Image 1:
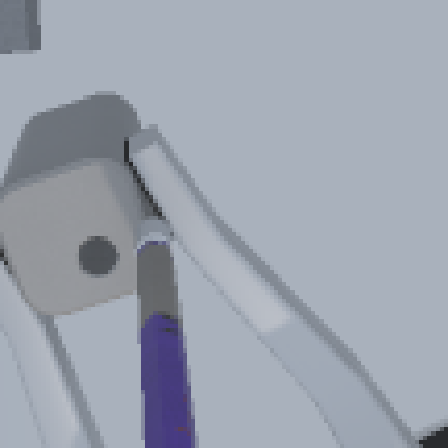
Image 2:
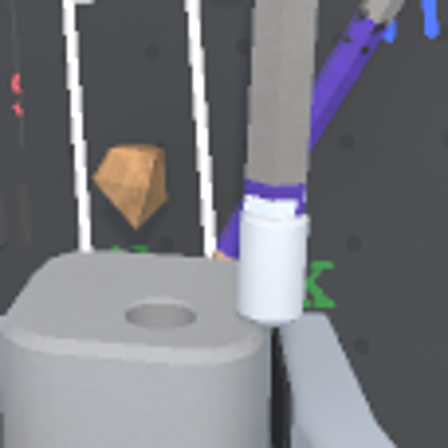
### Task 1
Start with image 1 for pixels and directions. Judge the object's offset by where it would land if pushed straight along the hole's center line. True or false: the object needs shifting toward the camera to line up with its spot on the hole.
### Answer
False
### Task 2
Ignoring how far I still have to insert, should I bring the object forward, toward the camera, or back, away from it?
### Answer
I should bring it back.
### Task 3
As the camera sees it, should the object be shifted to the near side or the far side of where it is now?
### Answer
the far side
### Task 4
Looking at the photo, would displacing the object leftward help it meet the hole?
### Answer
Yes
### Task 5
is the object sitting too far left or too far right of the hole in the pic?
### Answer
too far right
